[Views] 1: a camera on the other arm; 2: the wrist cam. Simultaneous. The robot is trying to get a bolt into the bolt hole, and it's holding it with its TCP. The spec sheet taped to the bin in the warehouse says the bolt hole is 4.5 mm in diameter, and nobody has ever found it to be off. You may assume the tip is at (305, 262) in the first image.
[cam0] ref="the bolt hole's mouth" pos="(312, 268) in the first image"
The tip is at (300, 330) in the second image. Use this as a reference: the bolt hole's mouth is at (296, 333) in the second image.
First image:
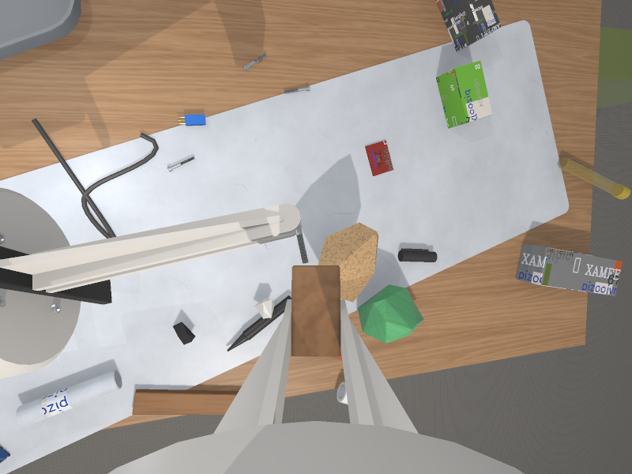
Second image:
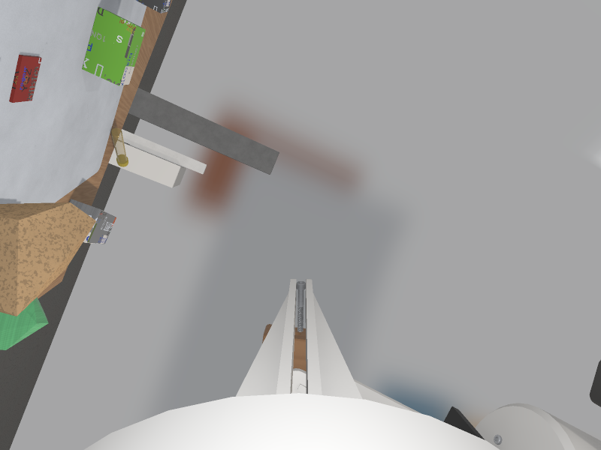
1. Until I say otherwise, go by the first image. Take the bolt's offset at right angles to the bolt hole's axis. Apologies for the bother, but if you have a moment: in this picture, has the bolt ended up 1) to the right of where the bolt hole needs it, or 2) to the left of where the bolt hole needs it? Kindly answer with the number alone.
2
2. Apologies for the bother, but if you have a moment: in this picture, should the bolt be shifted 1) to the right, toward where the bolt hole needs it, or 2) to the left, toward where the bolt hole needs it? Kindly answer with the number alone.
1
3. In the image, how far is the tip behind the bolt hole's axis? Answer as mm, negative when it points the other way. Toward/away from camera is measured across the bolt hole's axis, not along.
-1
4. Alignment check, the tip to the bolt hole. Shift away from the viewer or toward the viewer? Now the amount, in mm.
1 mm away
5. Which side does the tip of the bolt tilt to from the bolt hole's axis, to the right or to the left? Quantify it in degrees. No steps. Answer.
12.5 degrees right
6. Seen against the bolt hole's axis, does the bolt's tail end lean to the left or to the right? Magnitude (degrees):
12.5 degrees left
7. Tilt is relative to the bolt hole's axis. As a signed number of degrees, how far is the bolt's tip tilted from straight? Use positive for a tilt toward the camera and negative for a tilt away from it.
+6.5°
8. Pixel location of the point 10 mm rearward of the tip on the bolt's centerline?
(301, 241)
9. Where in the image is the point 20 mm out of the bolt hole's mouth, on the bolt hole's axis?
(312, 226)
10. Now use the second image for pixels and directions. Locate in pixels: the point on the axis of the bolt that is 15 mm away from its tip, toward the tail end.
(300, 302)
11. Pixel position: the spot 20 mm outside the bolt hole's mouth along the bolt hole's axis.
(301, 294)
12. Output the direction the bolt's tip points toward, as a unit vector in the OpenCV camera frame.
[-0.02, 0.98, 0.22]
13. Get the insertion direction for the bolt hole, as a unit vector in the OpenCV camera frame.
[-0.12, 0.99, 0.00]
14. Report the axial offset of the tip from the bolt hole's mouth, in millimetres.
3
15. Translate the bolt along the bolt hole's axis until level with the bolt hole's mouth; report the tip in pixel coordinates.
(299, 336)
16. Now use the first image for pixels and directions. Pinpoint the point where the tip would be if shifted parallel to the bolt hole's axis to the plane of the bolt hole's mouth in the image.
(305, 268)
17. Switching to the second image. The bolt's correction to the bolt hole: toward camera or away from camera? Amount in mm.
Away from camera, 3 mm.
